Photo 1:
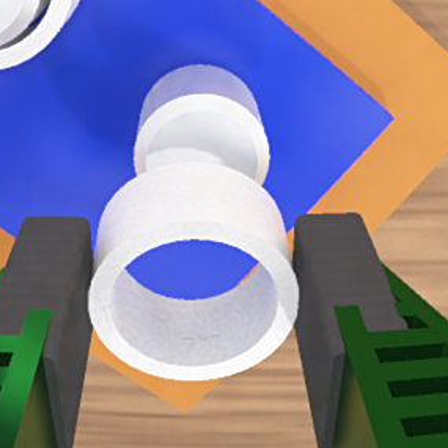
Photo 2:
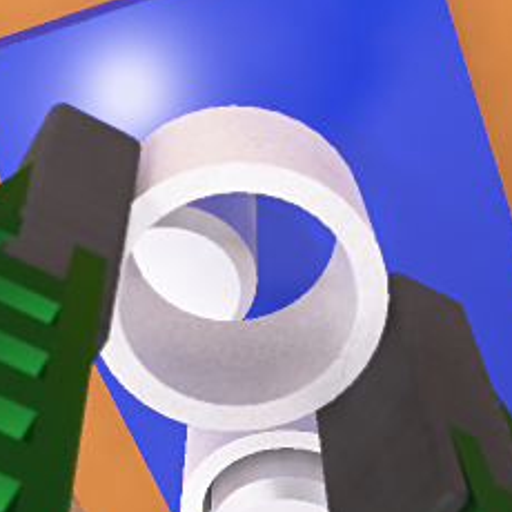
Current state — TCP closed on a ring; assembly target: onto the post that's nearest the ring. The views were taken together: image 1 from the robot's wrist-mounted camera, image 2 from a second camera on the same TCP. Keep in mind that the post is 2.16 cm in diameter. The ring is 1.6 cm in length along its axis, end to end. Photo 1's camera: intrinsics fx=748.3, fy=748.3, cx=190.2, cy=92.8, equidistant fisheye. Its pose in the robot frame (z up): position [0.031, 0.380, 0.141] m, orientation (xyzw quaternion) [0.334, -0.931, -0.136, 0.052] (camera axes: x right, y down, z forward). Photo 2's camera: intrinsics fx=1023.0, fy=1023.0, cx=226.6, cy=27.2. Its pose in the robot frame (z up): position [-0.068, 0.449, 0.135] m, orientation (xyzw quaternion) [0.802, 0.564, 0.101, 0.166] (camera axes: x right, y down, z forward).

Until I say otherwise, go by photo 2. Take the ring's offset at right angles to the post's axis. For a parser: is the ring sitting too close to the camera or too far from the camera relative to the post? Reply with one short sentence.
It is too close to the camera.

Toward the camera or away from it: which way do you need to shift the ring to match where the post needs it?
Away

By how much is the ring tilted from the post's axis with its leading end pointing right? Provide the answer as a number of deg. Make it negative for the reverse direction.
-2.2

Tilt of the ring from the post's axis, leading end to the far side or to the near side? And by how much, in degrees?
far side, 7.0°

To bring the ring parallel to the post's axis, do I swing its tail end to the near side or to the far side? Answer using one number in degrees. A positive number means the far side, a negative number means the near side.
7.0
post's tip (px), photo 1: (201, 163)
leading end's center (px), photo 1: (191, 242)
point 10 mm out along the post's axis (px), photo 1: (203, 189)
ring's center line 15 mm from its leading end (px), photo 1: (193, 302)
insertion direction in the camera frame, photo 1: [-0.01, -0.29, 0.96]
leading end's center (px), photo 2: (233, 228)
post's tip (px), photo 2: (167, 289)
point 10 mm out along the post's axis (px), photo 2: (160, 344)
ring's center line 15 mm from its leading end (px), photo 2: (237, 295)
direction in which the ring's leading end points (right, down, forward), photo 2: [-0.02, -0.27, 0.96]
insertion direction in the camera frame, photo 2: [0.02, -0.38, 0.92]
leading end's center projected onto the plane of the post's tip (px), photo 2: (233, 218)
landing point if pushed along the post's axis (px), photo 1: (191, 236)

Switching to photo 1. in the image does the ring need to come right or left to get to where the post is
right

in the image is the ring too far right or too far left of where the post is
too far left
